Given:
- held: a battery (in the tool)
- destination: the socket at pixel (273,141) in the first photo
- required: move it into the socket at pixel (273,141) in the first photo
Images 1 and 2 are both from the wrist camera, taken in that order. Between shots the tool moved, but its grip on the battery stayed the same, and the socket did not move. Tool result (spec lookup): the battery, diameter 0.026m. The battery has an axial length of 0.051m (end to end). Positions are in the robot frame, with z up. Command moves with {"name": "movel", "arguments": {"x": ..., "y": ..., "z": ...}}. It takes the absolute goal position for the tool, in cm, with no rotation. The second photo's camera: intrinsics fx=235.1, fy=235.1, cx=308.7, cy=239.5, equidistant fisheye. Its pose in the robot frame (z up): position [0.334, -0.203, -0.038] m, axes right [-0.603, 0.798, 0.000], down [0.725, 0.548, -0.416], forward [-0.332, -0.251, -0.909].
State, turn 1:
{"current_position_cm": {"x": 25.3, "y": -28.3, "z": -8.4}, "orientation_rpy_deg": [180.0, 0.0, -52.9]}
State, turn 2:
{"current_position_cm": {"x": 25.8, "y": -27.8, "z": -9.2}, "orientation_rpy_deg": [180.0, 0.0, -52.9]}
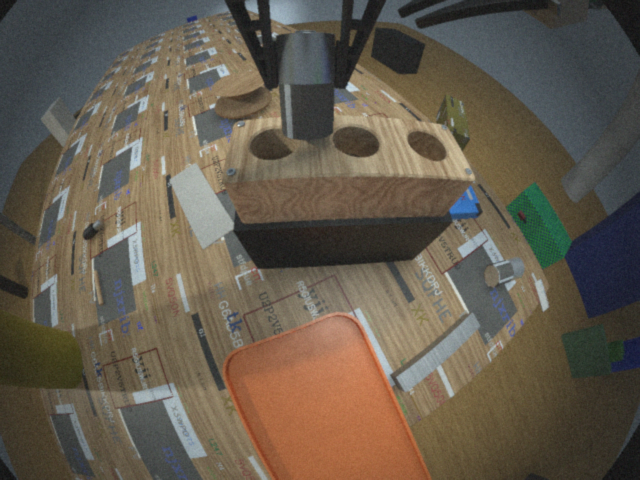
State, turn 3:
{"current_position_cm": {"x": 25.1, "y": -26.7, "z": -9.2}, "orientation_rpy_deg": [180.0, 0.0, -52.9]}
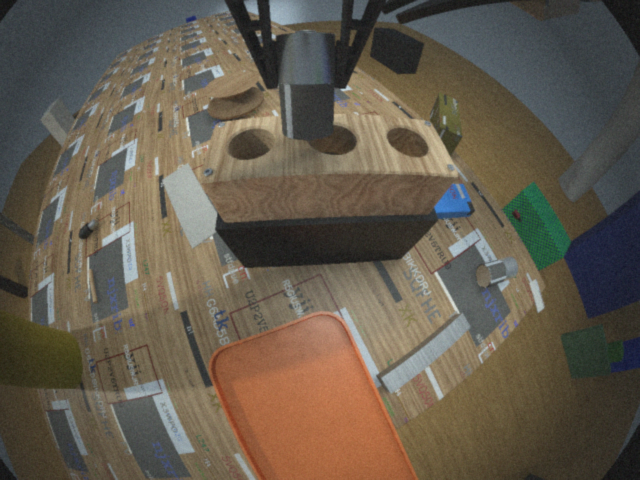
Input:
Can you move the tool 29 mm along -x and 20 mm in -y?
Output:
{"name": "movel", "arguments": {"x": 22.2, "y": -28.7, "z": -9.2}}

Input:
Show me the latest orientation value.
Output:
[180.0, 0.0, -52.9]
